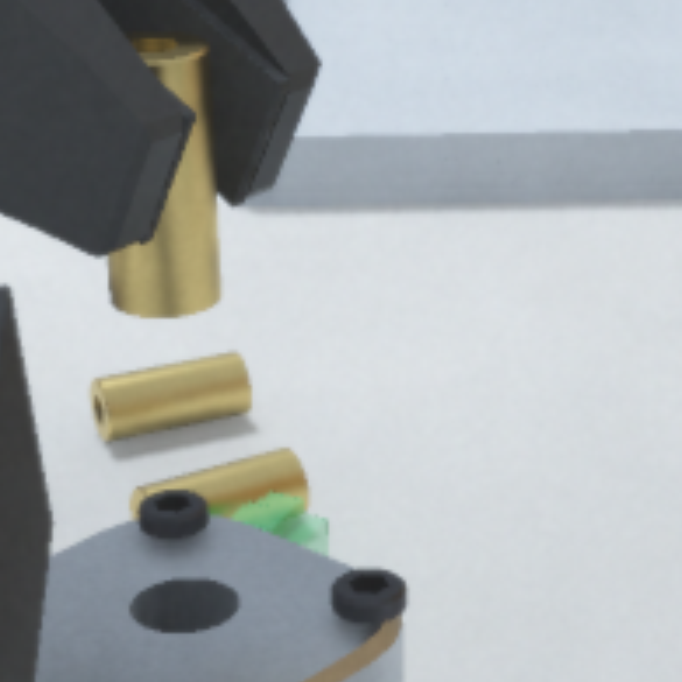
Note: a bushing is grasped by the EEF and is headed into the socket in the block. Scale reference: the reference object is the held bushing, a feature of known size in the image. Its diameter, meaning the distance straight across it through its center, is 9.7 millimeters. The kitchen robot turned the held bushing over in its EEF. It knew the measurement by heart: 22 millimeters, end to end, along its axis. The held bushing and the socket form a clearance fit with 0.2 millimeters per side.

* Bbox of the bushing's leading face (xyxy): [110, 276, 221, 318]
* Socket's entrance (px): (184,605)
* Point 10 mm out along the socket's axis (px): (177,507)
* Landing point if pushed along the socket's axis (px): (186,587)
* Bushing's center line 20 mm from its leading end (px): (152,72)
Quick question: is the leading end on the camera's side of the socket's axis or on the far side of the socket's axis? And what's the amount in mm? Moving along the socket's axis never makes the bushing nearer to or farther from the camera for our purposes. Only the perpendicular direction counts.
Far side, 3.2 mm
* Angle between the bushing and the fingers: 63°
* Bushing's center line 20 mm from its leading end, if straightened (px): (150,72)
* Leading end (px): (166,297)
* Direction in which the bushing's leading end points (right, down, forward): [0.02, 0.90, 0.43]
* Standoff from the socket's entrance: 28.8 mm
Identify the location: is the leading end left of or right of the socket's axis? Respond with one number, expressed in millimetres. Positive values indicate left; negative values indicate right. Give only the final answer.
-0.3
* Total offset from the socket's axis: 3.2 mm
